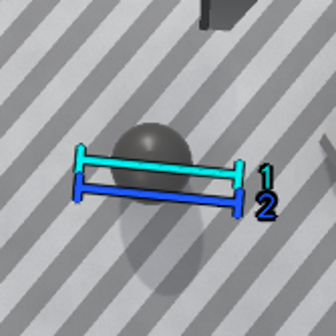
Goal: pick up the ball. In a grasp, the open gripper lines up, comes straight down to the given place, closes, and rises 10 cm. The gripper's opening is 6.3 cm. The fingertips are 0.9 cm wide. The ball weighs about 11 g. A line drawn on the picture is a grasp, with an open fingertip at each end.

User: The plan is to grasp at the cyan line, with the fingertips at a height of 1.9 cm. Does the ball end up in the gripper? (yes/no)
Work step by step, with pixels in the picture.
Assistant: Open fingertips: (79, 159) and (238, 174)
Way in: clear.
The fingers overlap it by 1.4 cm from their tips.
Width at the pads: 3.1 cm
Once gripped, the pads press on it about 10° from head-on.
Weight: about 11 g
Center of mass: (151, 164), 0.2 cm horizontally from the middle of where it's gripped
The pads can hold that.
Answer: yes
